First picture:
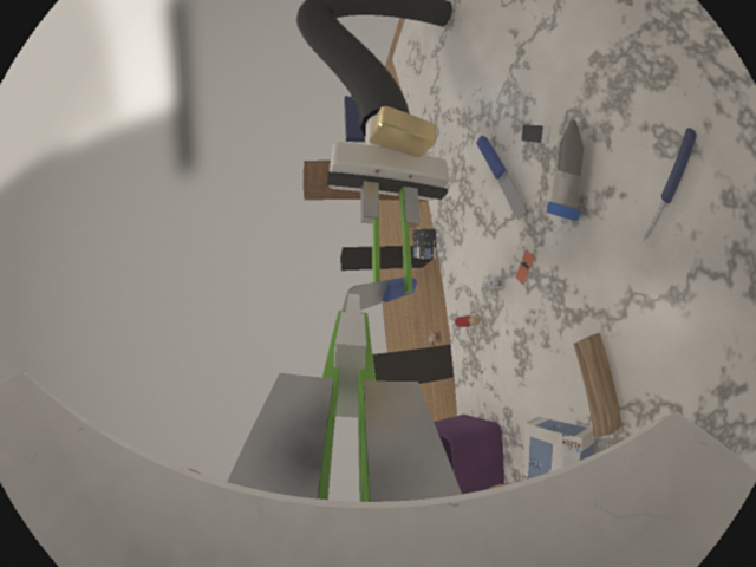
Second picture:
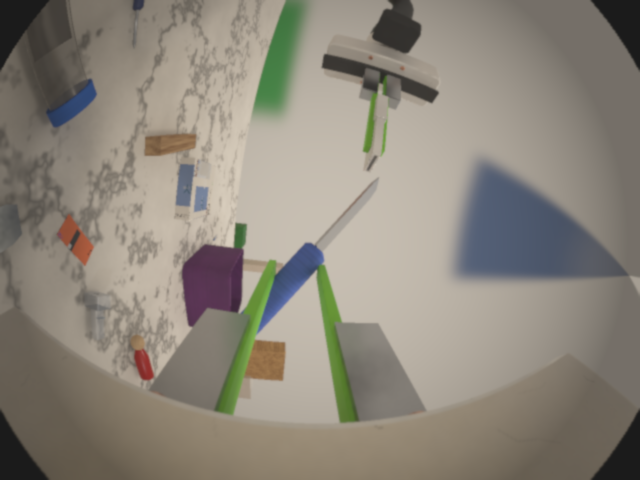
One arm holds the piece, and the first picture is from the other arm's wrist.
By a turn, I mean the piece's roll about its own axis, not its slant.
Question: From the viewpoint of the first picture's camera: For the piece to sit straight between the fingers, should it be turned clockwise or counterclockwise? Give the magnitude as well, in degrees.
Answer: counterclockwise, 15°

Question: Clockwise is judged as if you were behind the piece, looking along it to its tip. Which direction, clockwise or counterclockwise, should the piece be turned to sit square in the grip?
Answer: clockwise

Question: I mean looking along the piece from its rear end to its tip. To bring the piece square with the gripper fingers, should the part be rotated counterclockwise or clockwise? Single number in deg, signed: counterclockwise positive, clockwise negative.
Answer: -15

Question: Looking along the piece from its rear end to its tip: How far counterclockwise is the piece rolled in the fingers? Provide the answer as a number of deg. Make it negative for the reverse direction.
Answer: 15

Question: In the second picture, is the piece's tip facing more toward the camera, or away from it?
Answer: away
